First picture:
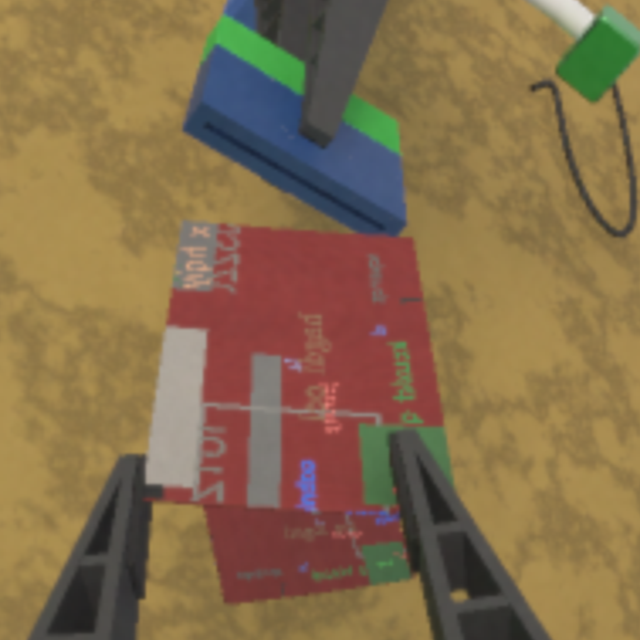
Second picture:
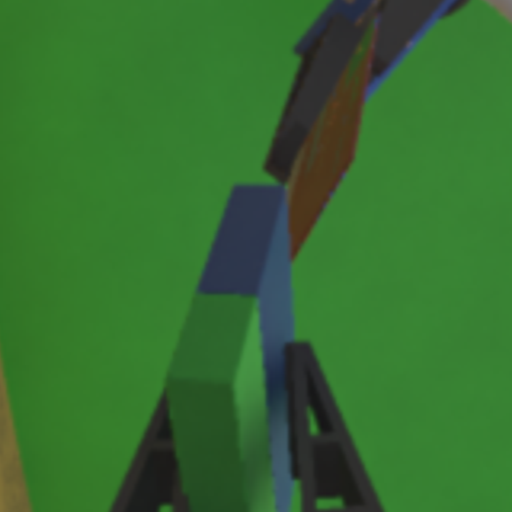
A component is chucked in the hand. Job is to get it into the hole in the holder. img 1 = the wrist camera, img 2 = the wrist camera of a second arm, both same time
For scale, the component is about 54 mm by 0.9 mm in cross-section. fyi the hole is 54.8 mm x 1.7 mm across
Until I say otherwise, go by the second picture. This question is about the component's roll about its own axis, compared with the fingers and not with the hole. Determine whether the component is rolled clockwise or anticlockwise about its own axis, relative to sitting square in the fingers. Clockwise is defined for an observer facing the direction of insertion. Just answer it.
clockwise

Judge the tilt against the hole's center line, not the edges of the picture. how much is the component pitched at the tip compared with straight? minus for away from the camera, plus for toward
-2°

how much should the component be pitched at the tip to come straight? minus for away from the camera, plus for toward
+2°

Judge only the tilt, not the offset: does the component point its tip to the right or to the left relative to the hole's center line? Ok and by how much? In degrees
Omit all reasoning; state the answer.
1° left

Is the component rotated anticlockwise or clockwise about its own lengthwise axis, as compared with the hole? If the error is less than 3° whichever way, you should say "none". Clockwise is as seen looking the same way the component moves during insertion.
anticlockwise
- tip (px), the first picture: (298, 230)
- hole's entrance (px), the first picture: (296, 178)
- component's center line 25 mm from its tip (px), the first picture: (298, 296)
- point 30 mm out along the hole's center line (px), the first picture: (292, 245)
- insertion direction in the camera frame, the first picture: [-0.03, -0.44, 0.90]
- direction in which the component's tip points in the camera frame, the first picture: [-0.07, -0.44, 0.89]
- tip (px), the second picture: (297, 251)
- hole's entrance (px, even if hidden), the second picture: (269, 323)
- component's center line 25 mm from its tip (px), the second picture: (311, 193)
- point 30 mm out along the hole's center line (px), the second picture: (287, 244)
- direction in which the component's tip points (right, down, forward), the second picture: [-0.09, 0.37, -0.92]
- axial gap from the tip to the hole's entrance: 27.3 mm
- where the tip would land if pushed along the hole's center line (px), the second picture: (281, 324)
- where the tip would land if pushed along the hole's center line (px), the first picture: (301, 171)
